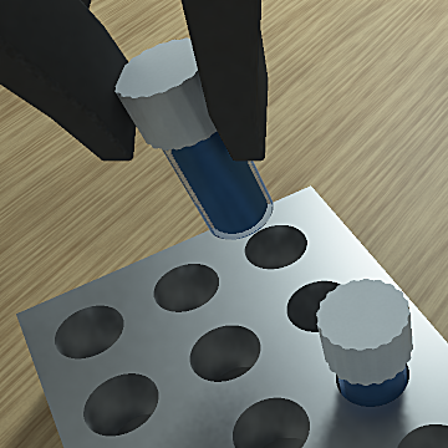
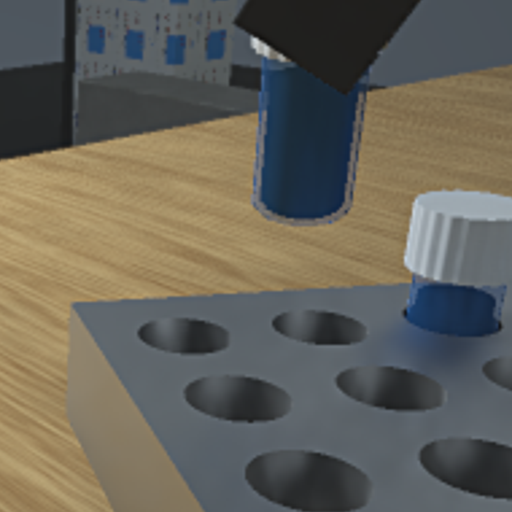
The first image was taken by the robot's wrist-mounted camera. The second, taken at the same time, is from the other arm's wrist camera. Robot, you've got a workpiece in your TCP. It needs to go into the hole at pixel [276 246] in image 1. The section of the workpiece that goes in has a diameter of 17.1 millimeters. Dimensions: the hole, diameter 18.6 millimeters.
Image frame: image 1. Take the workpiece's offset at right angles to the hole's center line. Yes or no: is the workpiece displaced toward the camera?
Yes

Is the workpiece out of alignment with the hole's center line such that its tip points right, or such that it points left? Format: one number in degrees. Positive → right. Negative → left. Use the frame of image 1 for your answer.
9.6
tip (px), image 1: [242, 217]
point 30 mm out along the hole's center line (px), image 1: [254, 165]
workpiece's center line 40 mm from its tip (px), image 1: [168, 80]
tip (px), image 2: [300, 207]
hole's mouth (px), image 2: [184, 335]
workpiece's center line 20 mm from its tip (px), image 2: [312, 101]
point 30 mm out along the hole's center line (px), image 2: [197, 189]
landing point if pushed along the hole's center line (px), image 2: [282, 352]
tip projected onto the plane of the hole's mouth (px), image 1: [265, 294]

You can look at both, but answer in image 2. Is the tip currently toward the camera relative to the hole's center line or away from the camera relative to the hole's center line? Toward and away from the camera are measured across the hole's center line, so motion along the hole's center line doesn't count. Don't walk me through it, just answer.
toward

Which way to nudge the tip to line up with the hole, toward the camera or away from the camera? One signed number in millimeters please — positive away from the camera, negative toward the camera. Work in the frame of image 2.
3.7
